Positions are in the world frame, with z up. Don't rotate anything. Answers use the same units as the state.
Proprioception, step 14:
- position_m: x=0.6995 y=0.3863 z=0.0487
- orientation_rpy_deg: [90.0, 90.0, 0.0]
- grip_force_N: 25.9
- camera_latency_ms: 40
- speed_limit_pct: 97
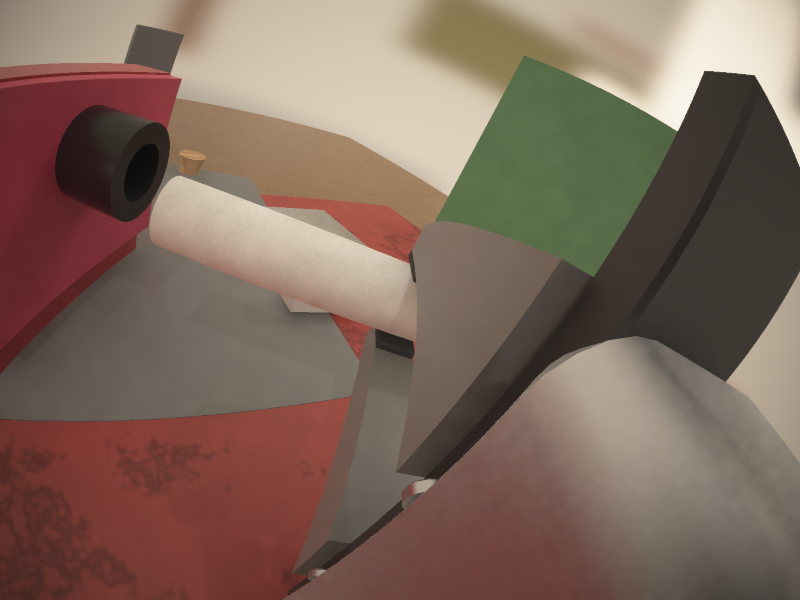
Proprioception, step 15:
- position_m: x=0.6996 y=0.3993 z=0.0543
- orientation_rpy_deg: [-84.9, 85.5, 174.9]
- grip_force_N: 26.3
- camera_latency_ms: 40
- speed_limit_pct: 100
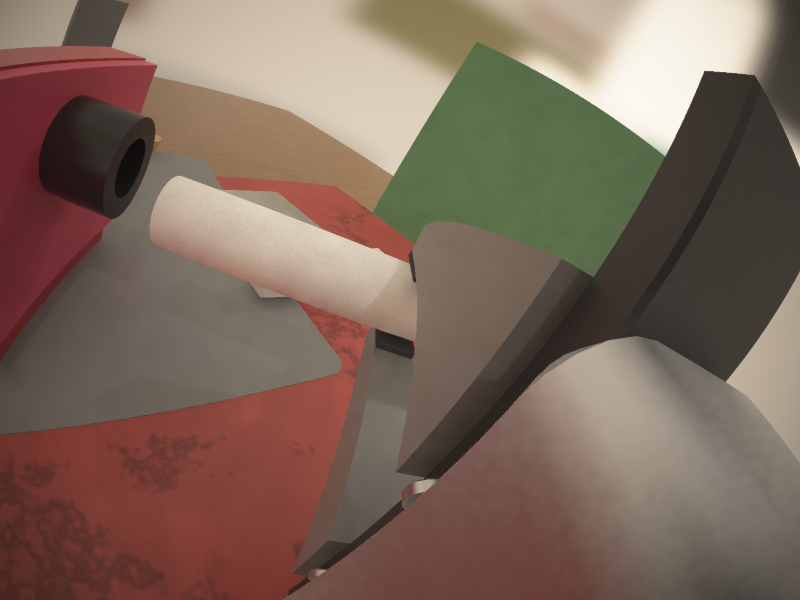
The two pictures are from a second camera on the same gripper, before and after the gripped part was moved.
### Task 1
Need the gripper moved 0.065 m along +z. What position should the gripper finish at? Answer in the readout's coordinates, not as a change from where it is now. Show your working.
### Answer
Now at x=0.6996 y=0.3993 z=0.0543
Move by x=0.0000 y=0.0000 z=0.0650
x: 0.6996 + 0.0000 = 0.6996
y: 0.3993 + 0.0000 = 0.3993
z: 0.0543 + 0.0650 = 0.1193
Final answer: x=0.6996 y=0.3993 z=0.1193
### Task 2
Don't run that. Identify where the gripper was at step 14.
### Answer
x=0.6995 y=0.3863 z=0.0487
